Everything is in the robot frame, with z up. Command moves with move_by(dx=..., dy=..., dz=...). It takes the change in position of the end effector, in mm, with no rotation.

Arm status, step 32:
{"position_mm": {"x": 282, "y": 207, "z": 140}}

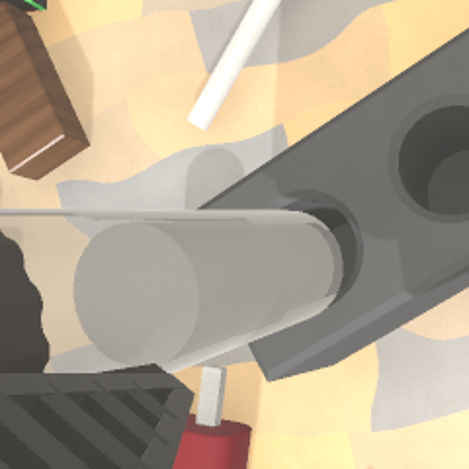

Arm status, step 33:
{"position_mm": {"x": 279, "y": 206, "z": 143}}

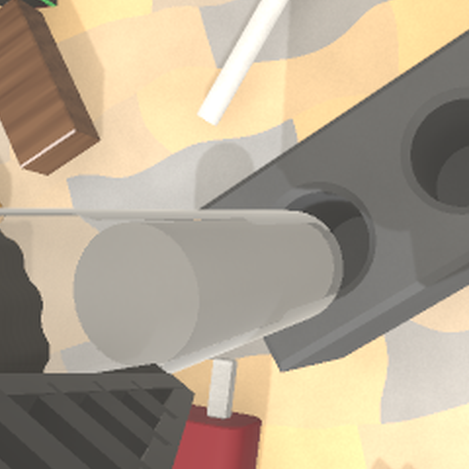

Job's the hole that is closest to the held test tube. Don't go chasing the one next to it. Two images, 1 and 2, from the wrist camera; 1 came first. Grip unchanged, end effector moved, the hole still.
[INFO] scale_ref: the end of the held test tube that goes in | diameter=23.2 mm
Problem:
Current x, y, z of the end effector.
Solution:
{"x": 279, "y": 206, "z": 143}
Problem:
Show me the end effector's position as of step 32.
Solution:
{"x": 282, "y": 207, "z": 140}
